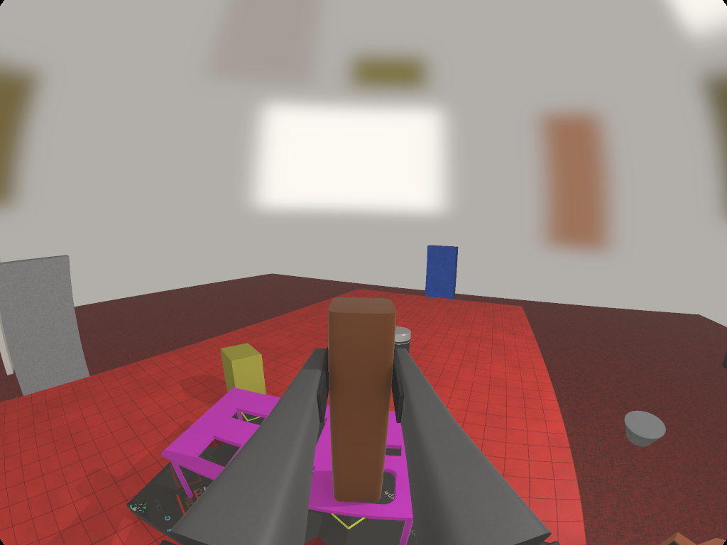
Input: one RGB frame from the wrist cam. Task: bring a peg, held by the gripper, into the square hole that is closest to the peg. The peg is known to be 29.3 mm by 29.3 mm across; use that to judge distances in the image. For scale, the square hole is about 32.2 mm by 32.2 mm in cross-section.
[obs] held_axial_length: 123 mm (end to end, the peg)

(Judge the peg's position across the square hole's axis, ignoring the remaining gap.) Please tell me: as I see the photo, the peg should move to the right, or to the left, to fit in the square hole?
To the right
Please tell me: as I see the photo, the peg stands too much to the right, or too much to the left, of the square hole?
Too much to the left
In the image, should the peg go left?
No
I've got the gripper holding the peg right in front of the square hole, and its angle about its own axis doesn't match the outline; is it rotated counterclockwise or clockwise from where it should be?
It's rotated 8° counterclockwise from where it should be.
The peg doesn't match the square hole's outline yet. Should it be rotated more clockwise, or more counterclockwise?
It should be rotated more clockwise.
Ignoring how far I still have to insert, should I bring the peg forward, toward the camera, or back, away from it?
I should bring it back.
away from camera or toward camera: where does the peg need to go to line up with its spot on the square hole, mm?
away from camera, 2.8 mm
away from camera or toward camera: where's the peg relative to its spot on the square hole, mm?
toward camera, 2.8 mm
